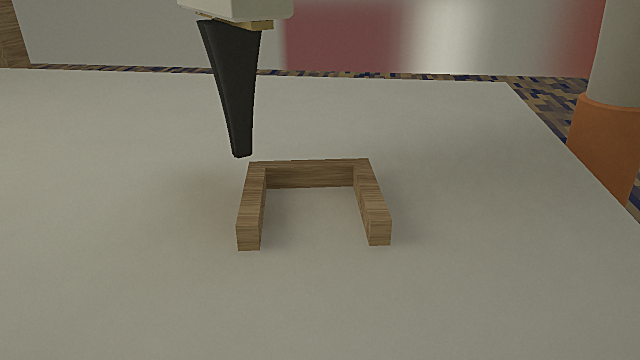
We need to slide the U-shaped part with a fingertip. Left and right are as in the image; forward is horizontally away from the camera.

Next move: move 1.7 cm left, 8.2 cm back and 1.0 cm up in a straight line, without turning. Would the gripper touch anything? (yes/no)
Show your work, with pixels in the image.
Path of the gripper's tip: (242, 155) to (196, 190)
Height above the table: 3.0 cm to 4.1 cm
Nothing is in the way.
Answer: no
